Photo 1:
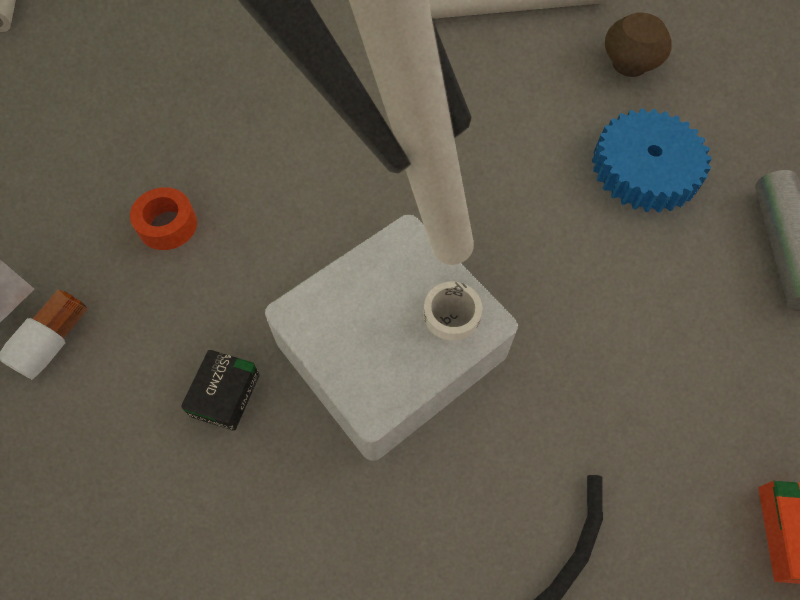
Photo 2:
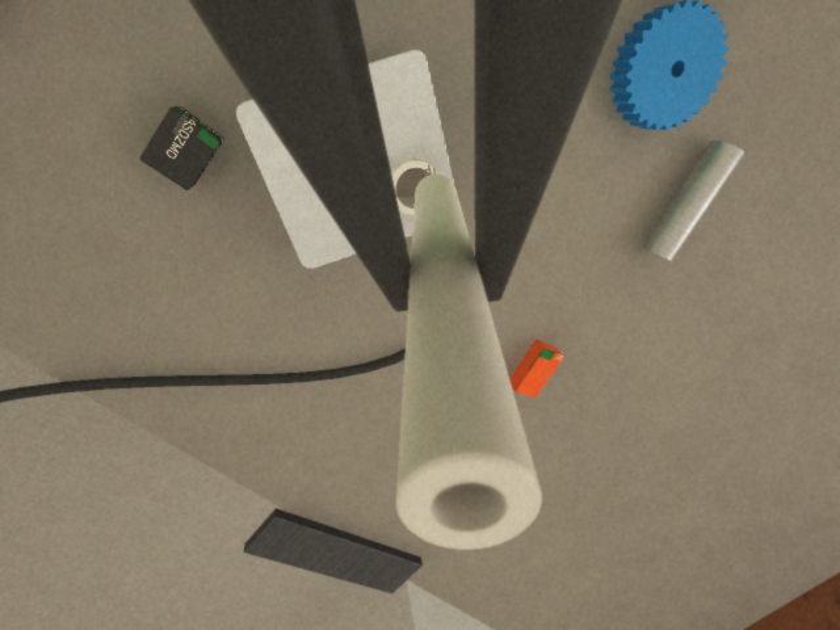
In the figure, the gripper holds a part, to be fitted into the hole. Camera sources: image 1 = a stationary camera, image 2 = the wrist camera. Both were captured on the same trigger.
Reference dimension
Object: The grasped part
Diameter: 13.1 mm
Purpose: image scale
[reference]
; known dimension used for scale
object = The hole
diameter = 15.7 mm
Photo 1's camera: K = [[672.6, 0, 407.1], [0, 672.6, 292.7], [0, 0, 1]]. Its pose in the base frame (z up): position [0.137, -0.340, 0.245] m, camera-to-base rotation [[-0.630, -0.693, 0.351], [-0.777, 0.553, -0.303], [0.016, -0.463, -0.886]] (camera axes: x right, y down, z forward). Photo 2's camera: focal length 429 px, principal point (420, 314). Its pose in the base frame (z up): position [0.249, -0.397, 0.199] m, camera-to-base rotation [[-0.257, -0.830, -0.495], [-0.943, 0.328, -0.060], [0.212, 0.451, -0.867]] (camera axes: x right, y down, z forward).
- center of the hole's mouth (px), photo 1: (453, 307)
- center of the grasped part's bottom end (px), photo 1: (452, 245)
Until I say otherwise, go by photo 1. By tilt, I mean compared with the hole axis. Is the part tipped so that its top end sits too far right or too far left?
left
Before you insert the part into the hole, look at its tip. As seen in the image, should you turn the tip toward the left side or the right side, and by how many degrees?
The left side, 9 degrees
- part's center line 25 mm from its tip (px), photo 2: (438, 219)
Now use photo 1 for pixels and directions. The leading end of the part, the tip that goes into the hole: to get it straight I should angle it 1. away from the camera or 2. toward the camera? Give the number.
2
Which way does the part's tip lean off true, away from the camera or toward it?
Away
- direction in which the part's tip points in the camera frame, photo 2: [0.01, -0.49, 0.87]
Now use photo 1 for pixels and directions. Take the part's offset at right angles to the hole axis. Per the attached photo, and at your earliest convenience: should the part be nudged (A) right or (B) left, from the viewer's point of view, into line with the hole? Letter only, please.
A
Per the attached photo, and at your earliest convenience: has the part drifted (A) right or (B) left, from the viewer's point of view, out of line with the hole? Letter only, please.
B
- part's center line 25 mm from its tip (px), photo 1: (443, 208)
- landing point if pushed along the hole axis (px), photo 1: (445, 297)
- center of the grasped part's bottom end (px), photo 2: (435, 195)
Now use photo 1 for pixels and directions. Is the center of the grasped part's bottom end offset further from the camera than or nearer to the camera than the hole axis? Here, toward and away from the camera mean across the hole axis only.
further
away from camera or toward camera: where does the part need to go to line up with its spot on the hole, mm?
toward camera, 3.4 mm
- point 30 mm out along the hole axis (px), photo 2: (434, 206)
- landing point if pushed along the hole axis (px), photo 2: (413, 176)
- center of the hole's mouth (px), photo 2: (415, 188)
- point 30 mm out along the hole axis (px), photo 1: (460, 264)
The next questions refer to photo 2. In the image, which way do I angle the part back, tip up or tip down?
Tip down
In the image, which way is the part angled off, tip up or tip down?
Tip up
